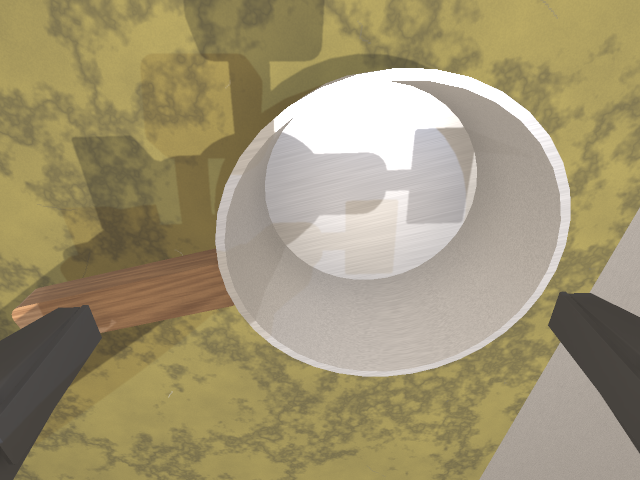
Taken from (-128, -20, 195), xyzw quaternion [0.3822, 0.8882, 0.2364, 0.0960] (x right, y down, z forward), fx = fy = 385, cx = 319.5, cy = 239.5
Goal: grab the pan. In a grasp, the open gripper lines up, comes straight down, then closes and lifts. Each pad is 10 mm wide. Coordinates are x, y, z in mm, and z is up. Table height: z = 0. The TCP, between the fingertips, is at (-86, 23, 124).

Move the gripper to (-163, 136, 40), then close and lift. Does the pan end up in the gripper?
Yes
